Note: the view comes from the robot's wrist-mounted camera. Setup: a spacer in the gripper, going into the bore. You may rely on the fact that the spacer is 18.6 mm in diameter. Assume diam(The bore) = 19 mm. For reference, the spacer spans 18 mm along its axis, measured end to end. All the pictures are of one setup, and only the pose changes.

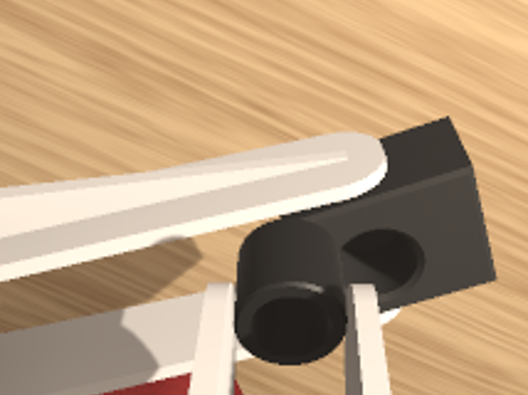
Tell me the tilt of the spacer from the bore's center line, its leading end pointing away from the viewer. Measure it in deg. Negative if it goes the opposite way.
0.7
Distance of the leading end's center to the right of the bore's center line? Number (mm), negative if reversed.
-17.2
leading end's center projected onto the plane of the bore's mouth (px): (281,187)
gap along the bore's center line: 24.4 mm

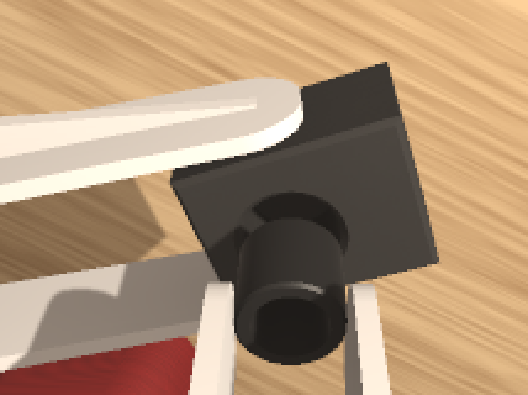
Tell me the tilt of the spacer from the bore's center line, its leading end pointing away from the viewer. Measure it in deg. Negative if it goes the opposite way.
0.0
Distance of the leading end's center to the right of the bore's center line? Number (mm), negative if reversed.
0.0
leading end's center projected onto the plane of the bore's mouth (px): (291,240)
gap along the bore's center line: 6.0 mm

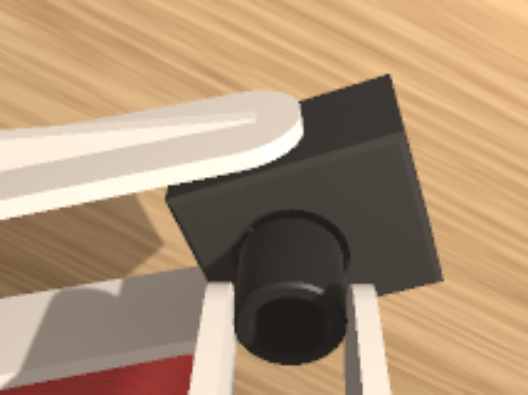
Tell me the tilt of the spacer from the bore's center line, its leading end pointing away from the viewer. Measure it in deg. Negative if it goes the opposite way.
0.1
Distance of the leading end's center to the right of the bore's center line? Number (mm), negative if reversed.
0.1
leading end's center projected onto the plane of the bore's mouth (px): (290,258)
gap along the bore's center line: 0.5 mm

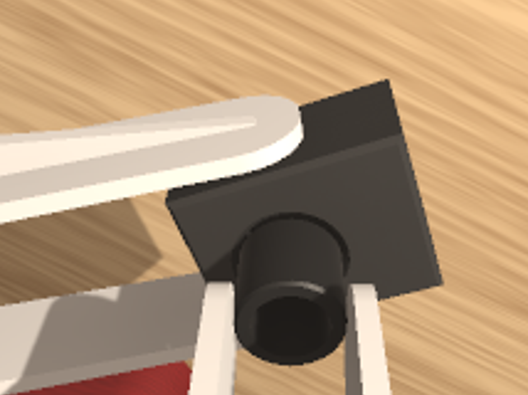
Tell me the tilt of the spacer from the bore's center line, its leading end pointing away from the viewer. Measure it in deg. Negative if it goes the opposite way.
-0.1
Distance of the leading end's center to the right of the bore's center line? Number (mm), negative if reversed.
0.0
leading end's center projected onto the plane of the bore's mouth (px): (290,261)
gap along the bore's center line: 0.2 mm

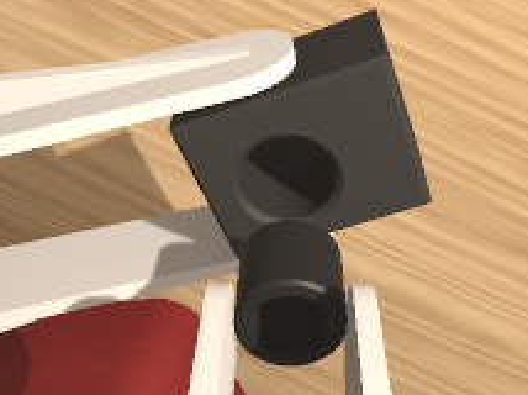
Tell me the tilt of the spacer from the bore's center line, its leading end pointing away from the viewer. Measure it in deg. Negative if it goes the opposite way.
2.5
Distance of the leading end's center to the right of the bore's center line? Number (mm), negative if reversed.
0.8
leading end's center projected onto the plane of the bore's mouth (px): (291,208)
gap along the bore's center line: 17.3 mm

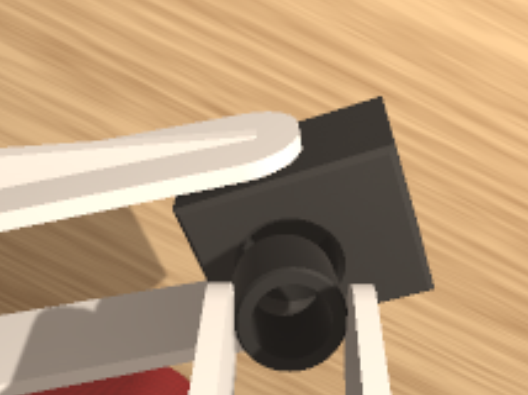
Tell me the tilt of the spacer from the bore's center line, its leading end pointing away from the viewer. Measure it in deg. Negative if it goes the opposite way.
15.0
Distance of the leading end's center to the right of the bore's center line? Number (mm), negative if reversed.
-1.1
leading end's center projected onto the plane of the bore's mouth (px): (284,259)
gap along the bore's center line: 7.3 mm

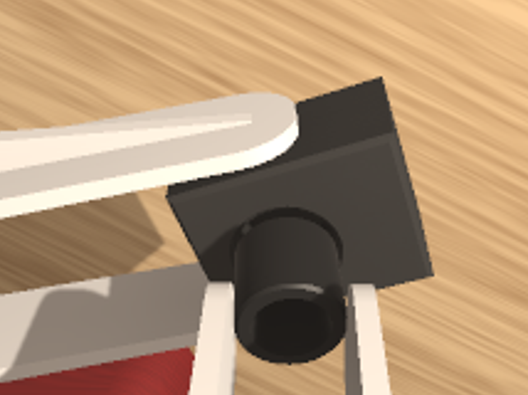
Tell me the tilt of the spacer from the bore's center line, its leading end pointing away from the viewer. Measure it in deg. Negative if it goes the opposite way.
-1.4
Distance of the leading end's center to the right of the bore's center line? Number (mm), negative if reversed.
-0.1
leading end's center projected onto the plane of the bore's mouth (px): (286,240)
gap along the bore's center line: 5.3 mm

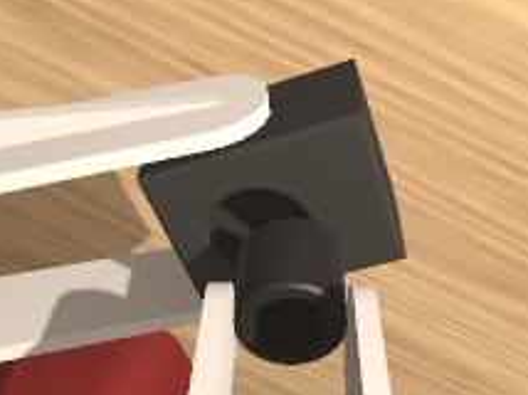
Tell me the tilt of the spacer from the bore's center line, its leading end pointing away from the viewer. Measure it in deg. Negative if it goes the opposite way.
-0.8
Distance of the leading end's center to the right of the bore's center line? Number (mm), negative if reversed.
6.2
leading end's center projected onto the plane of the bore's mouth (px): (291,235)
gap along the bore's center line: 7.3 mm
